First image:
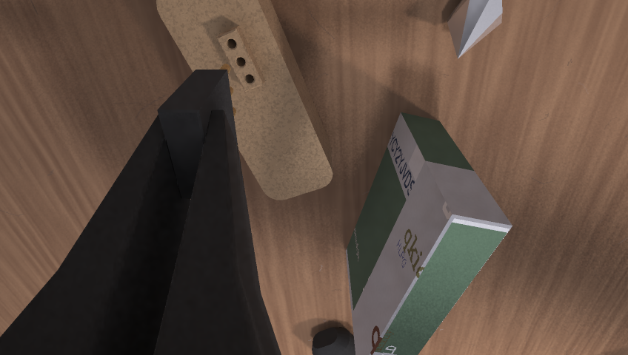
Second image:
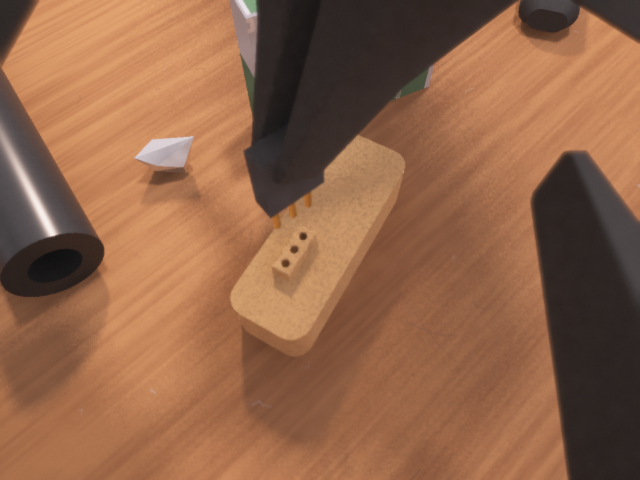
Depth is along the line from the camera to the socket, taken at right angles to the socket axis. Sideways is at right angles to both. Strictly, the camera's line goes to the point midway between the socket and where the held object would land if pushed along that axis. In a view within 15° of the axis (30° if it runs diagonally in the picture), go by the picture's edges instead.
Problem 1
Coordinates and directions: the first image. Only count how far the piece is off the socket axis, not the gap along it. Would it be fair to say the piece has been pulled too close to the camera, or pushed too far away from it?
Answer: pushed
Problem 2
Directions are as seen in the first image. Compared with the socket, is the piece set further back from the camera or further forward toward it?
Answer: Further back
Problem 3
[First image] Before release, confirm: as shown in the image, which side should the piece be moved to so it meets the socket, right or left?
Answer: Left
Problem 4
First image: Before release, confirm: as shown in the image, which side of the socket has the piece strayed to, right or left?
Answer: Right
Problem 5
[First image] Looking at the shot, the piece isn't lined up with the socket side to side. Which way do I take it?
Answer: Left
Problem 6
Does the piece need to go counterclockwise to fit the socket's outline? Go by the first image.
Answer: Yes
